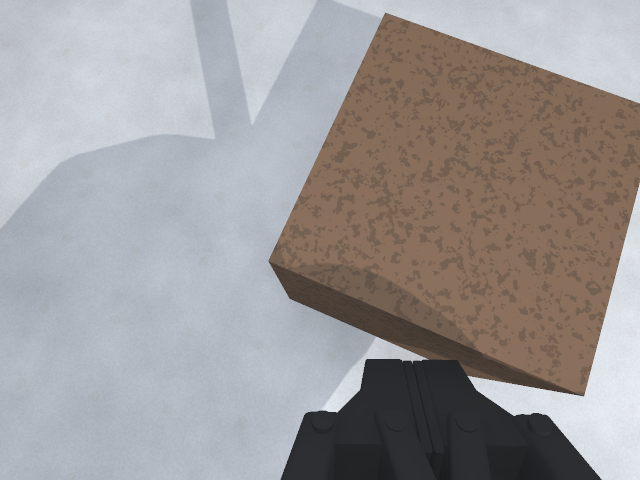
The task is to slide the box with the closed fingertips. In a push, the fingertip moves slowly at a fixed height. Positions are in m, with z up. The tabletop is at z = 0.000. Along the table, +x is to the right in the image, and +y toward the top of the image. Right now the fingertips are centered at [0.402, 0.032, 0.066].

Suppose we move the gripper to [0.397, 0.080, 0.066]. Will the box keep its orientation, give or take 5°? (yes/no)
no

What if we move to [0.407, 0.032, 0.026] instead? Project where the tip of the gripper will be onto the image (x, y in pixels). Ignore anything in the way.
[399, 373]

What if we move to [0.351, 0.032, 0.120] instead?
[110, 411]

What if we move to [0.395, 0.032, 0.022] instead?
[363, 372]

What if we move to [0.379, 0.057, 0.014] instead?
[317, 306]
